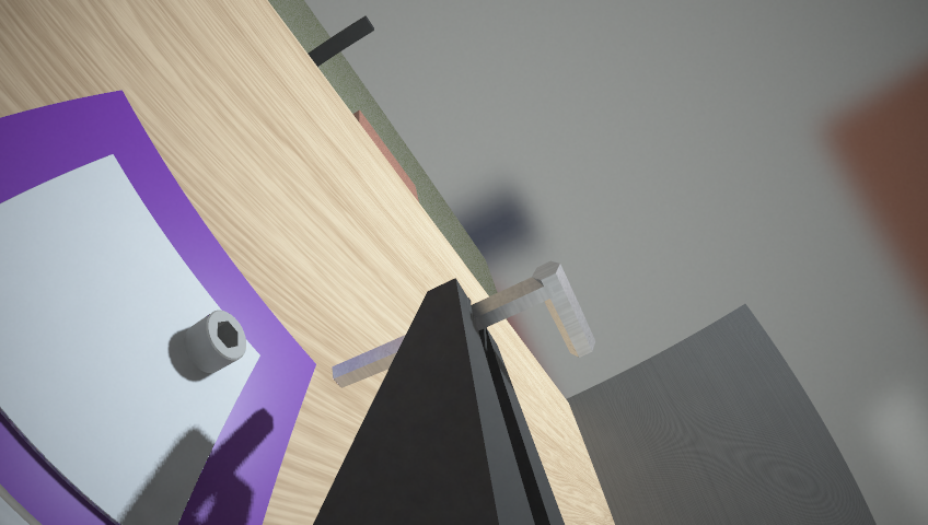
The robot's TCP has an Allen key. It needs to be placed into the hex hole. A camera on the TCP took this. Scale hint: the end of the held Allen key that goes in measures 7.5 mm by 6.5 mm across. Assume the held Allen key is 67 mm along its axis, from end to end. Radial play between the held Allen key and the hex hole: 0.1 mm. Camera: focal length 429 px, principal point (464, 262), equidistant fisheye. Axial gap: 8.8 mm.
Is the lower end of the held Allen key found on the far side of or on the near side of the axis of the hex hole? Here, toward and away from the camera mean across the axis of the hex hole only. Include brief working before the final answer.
Leading end at (338, 376), hex hole at (227, 334)
Gap along the axis ≈ 8.8 mm
Pushed straight in, it lands at (315, 386)
Its miss has a component of 54.4 px to the far side
Scale that way ≈ 2.26 px/mm
Offset = 54.4 / 2.26 = 24.1 mm
So: Far side
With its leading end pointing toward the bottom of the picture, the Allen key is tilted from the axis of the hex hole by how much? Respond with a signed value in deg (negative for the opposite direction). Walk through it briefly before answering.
Leading end at (338, 376)
50 mm back along its center line: (500, 306)
If it were straight, that would be at (499, 300)
The difference has a component of 5.2 px toward the bottom of the picture
At about 4.04 px/mm, that's 5.2 / 4.04 = 1.3 mm
Its tail end leans asin(1.3 / 50) = 1° that way, so its leading end points toward the top of the picture
So: -1
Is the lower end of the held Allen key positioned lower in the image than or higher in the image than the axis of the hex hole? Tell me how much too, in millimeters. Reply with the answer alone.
Lower, 22.9 mm
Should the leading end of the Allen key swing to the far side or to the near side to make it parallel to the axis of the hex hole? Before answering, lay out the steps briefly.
If it were straight, the Allen key would be seen about 58° from end-on
It's seen about 57° from end-on
Its tail end leans 58 - 57 = 1° to the near side, so its leading end points to the far side
So: Near side
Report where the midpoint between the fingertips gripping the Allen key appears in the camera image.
(464, 316)
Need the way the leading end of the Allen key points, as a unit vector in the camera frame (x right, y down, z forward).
[-0.88, 0.43, 0.20]
